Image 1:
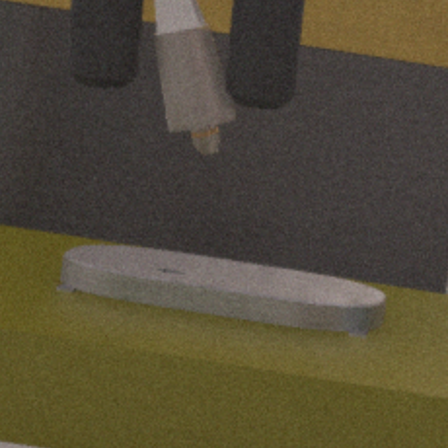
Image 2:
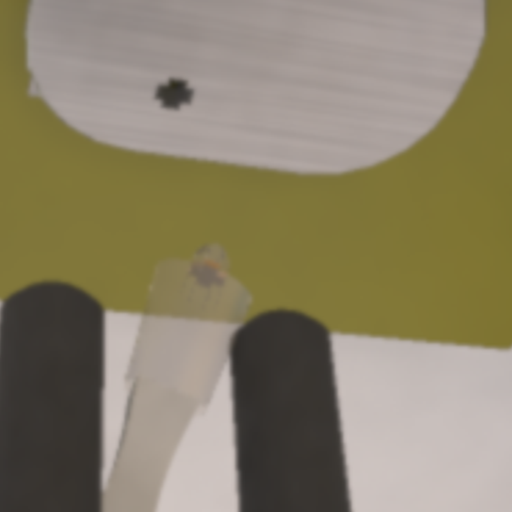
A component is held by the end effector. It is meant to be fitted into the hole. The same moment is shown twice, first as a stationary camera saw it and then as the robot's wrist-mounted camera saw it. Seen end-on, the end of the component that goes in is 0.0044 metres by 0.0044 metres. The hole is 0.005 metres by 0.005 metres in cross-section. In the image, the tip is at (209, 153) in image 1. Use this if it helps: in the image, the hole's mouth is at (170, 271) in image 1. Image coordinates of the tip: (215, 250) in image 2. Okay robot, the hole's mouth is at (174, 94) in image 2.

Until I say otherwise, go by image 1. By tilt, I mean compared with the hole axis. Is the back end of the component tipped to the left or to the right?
left
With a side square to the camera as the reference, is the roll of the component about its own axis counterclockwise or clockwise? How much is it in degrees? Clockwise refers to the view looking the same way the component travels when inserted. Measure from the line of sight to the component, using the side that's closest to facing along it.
Hard to tell from this view: somewhere between 22.0° clockwise and 13.0° counterclockwise. A closer look or another angle would help.
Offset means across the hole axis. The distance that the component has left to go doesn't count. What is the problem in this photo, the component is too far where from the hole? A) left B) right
B
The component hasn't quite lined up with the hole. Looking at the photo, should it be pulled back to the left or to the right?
It should be pulled back to the left.
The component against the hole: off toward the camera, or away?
toward the camera
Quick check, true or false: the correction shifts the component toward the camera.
False
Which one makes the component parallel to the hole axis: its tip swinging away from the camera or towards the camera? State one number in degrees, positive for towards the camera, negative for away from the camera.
6.9
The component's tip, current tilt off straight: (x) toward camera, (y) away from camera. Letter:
y
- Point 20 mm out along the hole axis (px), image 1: (186, 158)
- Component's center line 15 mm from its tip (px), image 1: (190, 68)
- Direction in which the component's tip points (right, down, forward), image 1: [0.19, 0.95, 0.27]
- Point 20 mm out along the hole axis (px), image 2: (187, 200)
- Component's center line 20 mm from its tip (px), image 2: (169, 384)
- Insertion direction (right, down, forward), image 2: [-0.08, -0.75, 0.65]
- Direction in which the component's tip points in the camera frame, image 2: [0.28, -0.77, 0.57]
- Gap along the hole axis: 22.0 mm
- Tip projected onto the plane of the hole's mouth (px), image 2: (198, 133)
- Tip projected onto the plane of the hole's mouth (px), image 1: (192, 279)
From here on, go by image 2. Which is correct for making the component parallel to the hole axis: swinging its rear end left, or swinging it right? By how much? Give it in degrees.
21.3° right
